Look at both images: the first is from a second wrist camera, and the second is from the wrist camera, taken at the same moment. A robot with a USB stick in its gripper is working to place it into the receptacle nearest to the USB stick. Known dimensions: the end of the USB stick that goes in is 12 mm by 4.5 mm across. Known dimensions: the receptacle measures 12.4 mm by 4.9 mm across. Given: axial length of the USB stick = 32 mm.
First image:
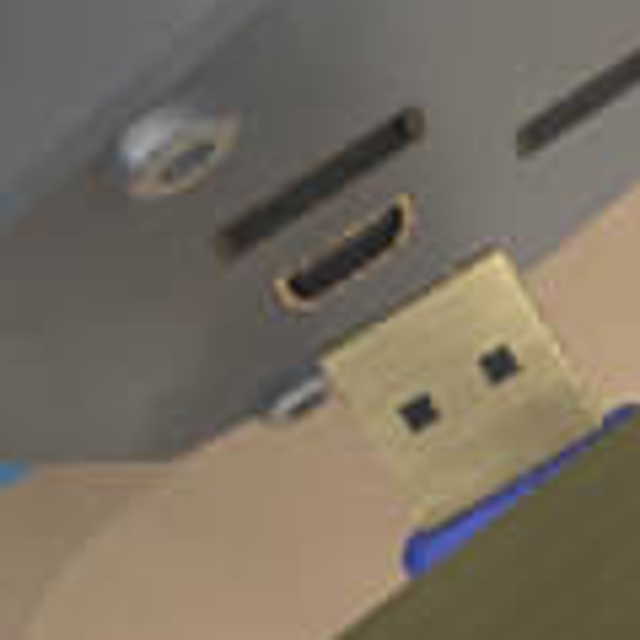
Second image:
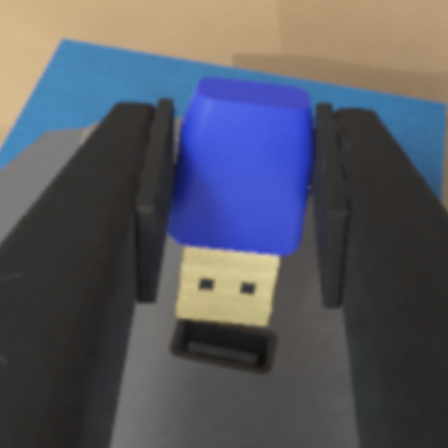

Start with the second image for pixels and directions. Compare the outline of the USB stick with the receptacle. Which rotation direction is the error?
Counterclockwise
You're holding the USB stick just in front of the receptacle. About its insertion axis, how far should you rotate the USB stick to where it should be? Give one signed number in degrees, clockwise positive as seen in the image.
+10°
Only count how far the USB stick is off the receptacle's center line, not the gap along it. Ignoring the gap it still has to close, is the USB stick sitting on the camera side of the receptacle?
Yes
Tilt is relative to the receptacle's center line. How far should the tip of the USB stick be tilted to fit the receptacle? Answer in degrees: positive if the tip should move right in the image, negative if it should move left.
+5°
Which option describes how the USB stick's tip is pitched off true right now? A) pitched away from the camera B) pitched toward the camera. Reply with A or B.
B
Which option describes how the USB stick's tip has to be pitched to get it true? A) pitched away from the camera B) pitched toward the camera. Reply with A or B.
A
